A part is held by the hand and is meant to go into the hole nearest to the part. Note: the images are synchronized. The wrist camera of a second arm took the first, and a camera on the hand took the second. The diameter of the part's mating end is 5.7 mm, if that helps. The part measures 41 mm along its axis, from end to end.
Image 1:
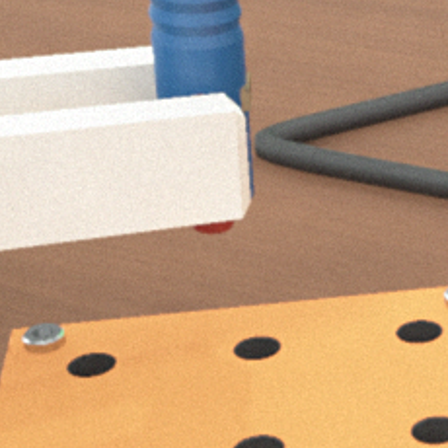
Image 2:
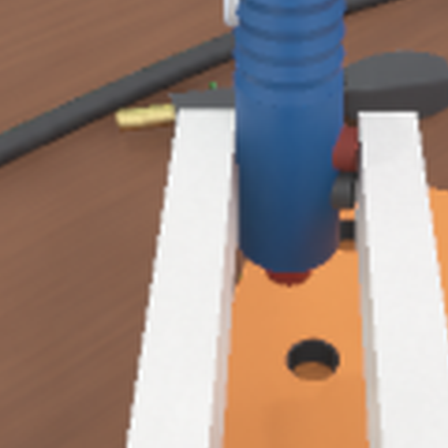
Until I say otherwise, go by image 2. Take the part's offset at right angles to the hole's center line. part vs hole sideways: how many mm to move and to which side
3.0 mm, right
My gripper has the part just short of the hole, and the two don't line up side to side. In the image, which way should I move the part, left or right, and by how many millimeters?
Right, 3.0 mm
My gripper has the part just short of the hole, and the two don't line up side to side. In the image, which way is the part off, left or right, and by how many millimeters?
Left, 3.0 mm
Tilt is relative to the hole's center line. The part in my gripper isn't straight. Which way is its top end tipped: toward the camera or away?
Away from the camera.
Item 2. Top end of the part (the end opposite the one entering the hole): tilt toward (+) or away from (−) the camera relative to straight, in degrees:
-4°
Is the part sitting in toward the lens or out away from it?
in
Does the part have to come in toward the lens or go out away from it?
out
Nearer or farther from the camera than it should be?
nearer
